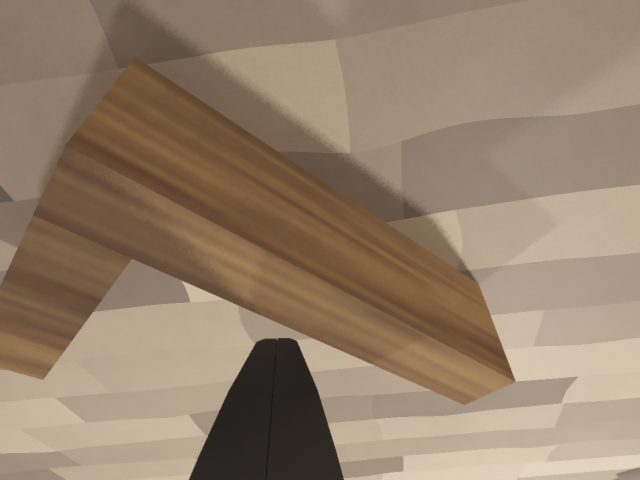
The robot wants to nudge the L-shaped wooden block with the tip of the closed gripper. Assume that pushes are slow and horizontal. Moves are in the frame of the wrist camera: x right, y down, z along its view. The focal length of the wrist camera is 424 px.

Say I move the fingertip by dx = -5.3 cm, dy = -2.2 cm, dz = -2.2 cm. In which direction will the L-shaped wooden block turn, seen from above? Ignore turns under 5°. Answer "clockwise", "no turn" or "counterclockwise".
clockwise

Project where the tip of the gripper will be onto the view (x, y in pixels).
(7, 265)

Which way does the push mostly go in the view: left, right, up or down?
left

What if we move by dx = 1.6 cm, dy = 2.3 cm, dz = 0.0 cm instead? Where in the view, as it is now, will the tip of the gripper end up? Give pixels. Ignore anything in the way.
(340, 434)

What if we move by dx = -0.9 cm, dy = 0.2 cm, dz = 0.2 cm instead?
(244, 348)
